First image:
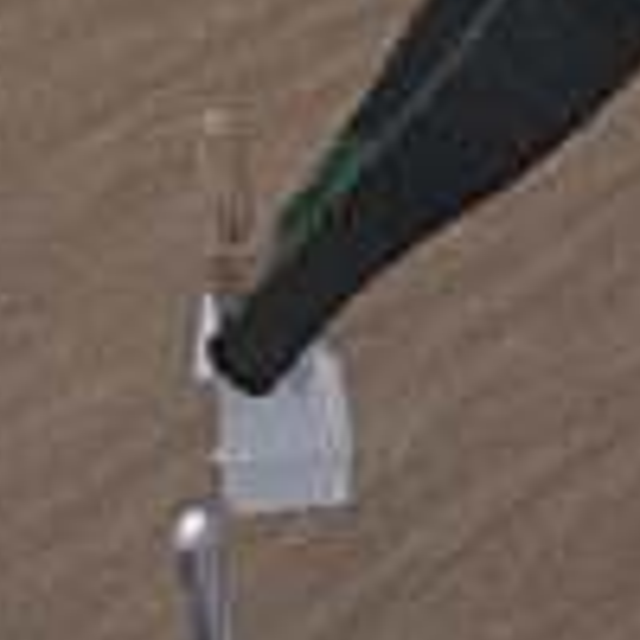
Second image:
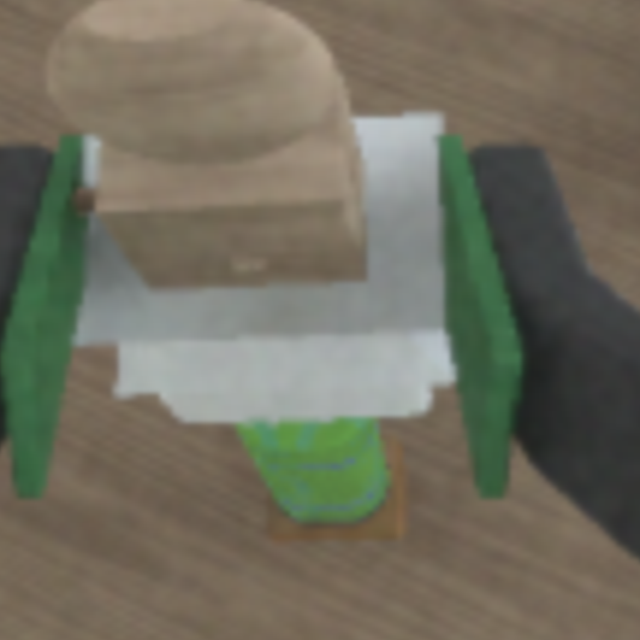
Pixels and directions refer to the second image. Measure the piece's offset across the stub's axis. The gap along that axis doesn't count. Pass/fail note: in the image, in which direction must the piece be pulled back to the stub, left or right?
Left
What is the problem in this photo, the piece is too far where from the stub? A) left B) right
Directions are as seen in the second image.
B
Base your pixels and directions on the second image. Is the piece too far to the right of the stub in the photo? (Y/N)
Y
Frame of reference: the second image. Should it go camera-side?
No.
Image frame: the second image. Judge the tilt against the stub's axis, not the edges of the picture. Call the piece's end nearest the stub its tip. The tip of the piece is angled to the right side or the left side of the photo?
It is angled to the right side.
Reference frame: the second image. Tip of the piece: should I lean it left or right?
Left.
